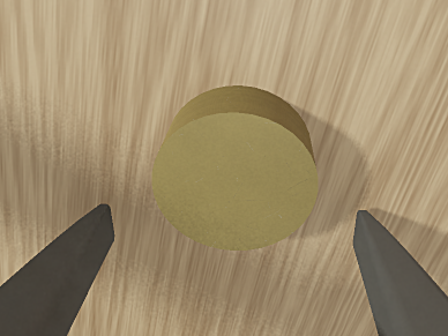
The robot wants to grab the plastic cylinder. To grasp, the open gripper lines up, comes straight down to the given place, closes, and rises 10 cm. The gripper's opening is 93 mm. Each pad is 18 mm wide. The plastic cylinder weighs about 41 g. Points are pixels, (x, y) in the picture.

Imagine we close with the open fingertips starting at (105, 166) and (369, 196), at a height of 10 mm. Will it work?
Yes
